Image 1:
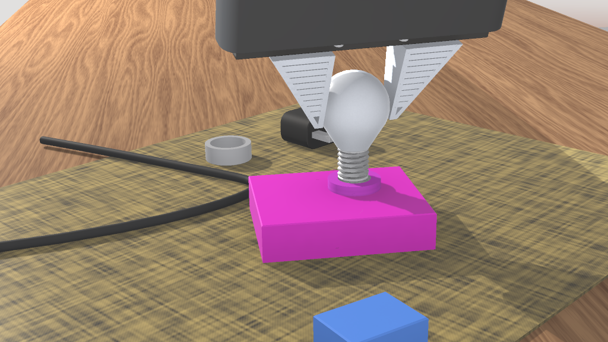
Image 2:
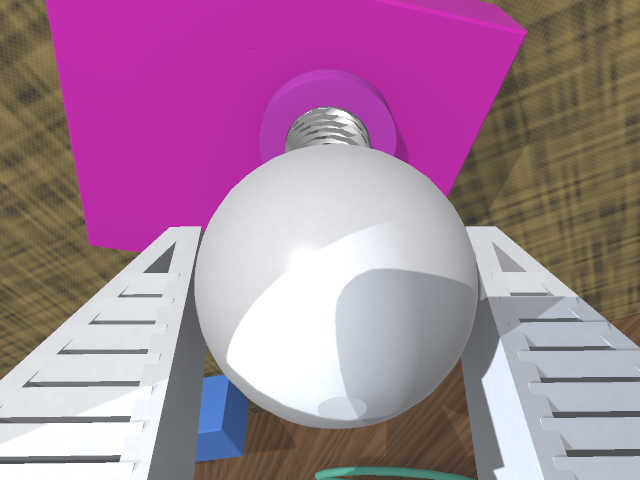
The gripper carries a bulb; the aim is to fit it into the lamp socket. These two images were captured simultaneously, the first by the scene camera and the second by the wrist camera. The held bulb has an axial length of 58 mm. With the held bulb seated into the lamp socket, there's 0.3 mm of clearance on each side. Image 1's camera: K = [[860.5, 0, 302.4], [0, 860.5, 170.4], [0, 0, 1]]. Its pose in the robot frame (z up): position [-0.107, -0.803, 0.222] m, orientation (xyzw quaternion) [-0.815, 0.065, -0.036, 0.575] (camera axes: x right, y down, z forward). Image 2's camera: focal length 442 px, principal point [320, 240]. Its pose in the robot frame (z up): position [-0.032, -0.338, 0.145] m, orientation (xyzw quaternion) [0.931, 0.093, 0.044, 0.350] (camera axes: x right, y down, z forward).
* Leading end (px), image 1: [353, 176]
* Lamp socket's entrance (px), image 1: [354, 177]
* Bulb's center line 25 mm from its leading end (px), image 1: [353, 132]
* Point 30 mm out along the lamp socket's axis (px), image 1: [354, 123]
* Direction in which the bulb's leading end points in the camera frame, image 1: [0.02, 0.94, 0.34]
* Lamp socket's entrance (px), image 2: [327, 146]
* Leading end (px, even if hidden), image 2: [326, 143]
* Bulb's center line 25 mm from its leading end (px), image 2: [331, 219]
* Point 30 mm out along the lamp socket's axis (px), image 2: [333, 243]
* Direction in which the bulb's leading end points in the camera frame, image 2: [-0.02, -0.66, 0.75]
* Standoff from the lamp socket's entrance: 0.02 cm
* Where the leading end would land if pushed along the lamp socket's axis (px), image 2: [326, 143]
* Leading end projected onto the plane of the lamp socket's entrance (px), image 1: [353, 177]
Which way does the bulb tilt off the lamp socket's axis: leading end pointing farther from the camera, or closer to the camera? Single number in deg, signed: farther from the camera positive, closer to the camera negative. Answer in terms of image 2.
0
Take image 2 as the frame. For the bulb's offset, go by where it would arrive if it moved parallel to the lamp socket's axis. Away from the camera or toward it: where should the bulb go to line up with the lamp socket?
Away from it
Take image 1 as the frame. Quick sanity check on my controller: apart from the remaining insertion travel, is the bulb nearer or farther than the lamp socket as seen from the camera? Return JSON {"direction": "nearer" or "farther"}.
{"direction": "farther"}
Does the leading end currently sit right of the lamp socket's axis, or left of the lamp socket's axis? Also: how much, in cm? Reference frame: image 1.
0.06 cm left
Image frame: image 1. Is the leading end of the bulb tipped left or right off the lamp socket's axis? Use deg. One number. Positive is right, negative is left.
0
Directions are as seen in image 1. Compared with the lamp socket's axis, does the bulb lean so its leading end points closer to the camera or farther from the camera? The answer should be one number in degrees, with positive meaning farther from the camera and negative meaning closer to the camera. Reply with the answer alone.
0
